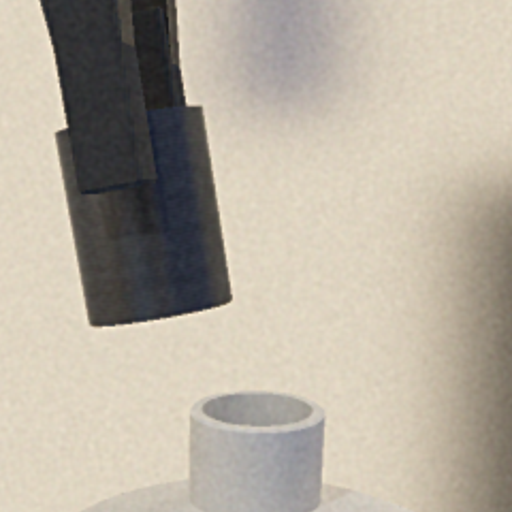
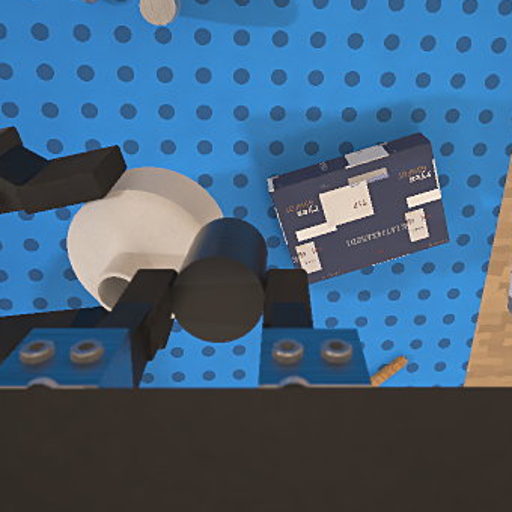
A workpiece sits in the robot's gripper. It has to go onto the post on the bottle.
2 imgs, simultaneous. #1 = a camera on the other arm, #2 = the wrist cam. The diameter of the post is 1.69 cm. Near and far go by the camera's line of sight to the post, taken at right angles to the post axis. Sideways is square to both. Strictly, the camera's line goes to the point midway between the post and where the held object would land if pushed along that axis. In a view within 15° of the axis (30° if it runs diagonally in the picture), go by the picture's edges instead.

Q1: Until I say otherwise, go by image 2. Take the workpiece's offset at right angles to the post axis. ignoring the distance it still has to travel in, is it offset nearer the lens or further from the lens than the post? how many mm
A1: nearer the lens, 35.1 mm
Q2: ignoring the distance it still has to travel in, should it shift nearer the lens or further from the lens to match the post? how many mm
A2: further from the lens, 35.1 mm
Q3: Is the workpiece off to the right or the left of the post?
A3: It's off to the right.
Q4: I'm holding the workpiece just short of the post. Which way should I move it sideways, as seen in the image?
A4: Left.
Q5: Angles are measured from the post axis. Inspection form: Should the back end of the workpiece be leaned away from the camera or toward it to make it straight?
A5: The back end should be leaned 12.9° away from the camera.
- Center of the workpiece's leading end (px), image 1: [160, 313]
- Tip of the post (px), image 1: [257, 409]
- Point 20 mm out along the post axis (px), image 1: [262, 247]
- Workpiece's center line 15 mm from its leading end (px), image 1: [144, 216]
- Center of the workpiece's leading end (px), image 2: [229, 253]
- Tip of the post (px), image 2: [118, 294]
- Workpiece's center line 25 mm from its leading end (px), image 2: [219, 292]
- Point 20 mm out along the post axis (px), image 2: [90, 338]
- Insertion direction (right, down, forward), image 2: [0.10, -0.40, 0.91]
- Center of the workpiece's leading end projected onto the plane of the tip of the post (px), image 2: [231, 248]
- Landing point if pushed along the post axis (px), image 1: [160, 329]
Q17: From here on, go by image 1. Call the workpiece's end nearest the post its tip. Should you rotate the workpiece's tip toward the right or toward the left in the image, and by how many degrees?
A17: Toward the left, 9.9°
